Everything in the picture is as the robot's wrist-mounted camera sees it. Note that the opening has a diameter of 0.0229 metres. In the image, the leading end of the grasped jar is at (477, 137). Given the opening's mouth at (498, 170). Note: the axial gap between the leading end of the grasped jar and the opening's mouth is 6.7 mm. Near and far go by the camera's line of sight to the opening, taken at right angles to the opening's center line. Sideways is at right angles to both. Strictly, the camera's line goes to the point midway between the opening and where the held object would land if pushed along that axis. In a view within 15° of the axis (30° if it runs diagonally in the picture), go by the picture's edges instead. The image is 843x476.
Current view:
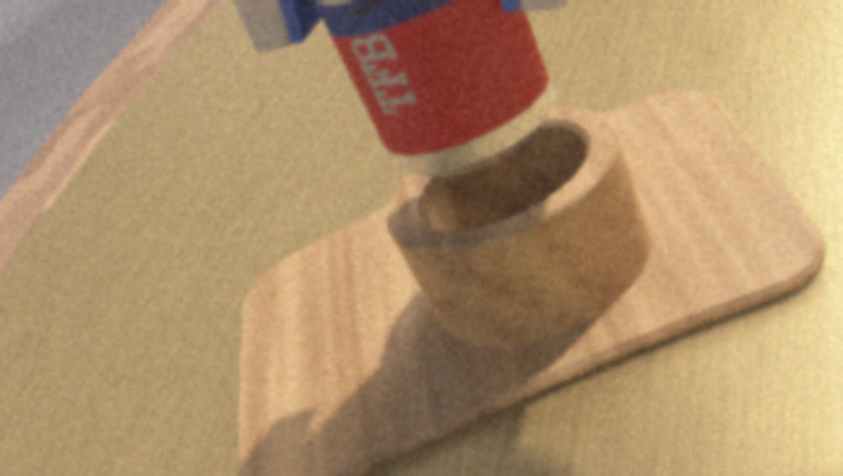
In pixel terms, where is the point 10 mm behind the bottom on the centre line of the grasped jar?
(448, 69)

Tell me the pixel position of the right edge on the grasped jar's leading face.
(541, 110)

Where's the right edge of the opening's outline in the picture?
(582, 134)

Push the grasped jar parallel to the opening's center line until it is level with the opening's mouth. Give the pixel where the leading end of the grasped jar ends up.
(495, 179)

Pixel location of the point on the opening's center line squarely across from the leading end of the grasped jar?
(480, 129)

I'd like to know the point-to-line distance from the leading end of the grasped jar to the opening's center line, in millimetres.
2.0
